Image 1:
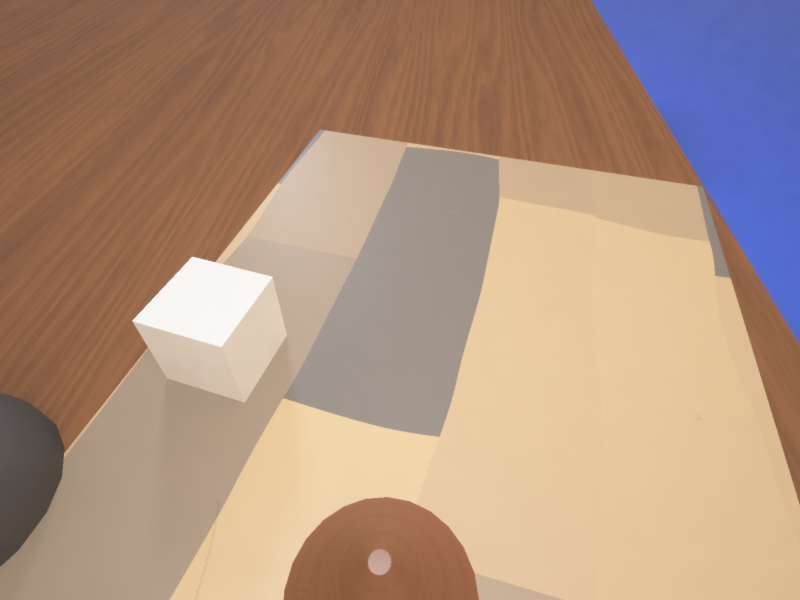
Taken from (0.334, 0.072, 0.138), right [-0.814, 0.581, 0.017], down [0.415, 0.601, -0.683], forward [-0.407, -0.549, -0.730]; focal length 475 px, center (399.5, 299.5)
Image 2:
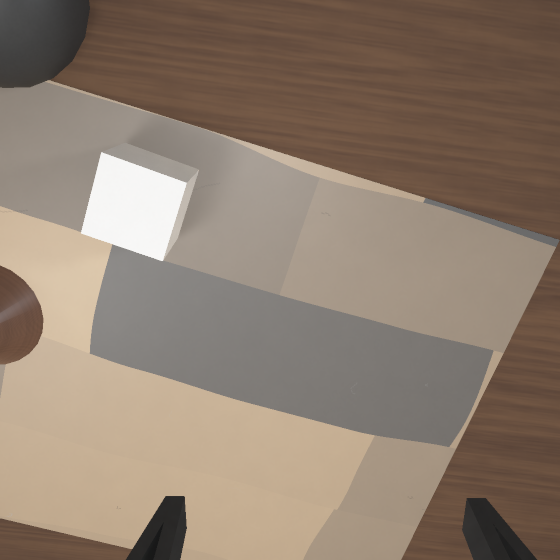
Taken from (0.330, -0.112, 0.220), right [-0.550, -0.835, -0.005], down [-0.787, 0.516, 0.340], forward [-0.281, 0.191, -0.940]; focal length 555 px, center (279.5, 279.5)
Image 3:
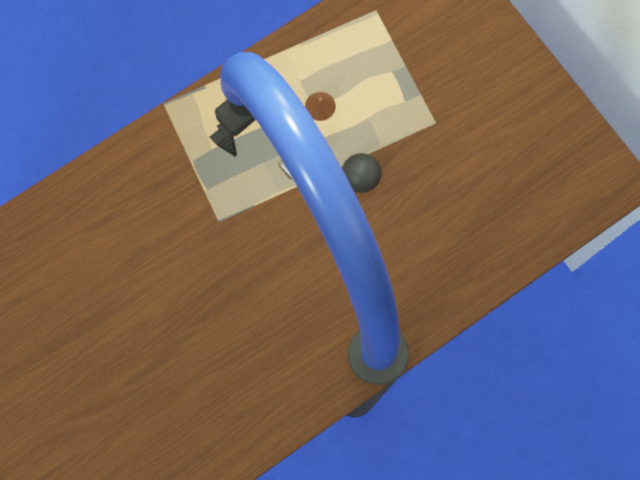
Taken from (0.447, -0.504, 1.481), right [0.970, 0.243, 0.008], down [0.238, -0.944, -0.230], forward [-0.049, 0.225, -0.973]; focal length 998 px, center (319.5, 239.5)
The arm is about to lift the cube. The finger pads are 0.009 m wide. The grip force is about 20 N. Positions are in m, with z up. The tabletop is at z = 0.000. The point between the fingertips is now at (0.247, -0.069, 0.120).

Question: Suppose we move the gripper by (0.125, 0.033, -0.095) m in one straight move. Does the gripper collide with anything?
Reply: No.

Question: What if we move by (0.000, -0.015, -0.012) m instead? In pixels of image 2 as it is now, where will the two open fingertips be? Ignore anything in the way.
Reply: (243, 449) and (504, 450)
